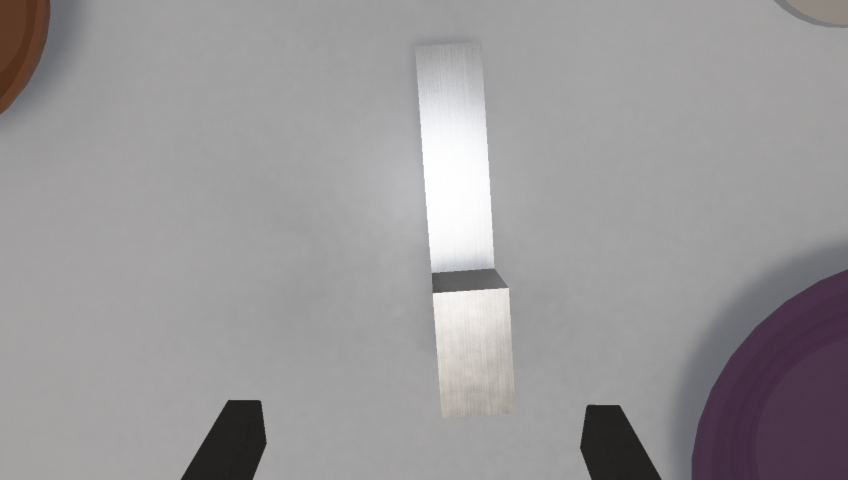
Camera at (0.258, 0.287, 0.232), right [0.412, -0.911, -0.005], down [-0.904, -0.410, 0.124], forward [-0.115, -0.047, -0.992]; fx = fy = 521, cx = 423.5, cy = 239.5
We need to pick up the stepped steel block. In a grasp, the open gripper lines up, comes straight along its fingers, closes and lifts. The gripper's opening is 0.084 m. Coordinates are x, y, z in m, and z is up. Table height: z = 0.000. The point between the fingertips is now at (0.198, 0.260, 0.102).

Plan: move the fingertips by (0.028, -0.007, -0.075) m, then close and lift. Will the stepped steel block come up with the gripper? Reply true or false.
true

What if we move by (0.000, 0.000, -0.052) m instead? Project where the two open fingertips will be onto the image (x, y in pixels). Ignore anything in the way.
(308, 355) and (540, 358)

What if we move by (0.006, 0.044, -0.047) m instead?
(194, 295) and (435, 298)

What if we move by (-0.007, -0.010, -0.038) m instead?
(318, 399) and (566, 403)

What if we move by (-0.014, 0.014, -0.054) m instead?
(260, 372) and (488, 375)

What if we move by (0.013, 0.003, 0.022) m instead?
(244, 415) and (628, 421)
